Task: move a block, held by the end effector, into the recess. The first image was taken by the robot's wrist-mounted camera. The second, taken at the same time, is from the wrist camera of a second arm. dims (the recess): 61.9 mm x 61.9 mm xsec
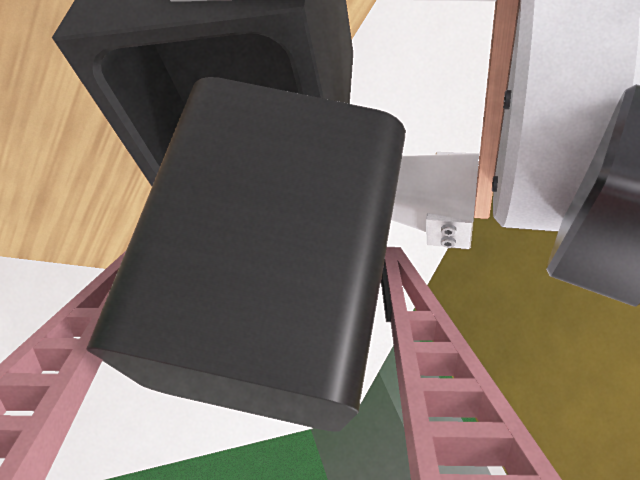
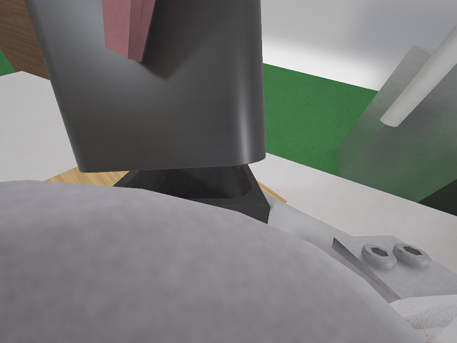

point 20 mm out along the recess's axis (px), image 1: (202, 167)
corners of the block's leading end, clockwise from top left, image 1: (186, 70), (412, 115), (377, 221), (216, 187)
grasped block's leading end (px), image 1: (297, 158)

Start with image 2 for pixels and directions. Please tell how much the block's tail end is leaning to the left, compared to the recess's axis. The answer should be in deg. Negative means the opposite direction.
6

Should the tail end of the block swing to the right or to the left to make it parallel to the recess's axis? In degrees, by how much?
right, 6°

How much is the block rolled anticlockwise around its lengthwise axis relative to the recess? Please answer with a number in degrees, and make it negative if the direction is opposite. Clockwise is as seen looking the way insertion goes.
-14
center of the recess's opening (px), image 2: (194, 170)

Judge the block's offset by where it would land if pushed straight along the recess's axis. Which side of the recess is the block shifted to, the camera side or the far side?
The camera side, 32 mm.

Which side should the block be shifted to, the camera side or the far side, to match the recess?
The far side, 32 mm.
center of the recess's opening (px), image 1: (215, 123)
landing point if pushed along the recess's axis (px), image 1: (304, 108)

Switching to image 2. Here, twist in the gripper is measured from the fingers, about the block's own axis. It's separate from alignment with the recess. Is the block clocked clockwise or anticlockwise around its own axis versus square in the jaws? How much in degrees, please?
clockwise, 4°

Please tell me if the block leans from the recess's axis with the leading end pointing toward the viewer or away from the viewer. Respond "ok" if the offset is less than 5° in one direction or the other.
toward
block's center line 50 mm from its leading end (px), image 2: (173, 8)
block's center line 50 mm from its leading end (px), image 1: (254, 314)
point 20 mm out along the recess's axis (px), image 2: (193, 139)
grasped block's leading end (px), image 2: (193, 152)
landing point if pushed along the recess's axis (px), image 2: (194, 197)
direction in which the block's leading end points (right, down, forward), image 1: [0.21, -0.88, 0.42]
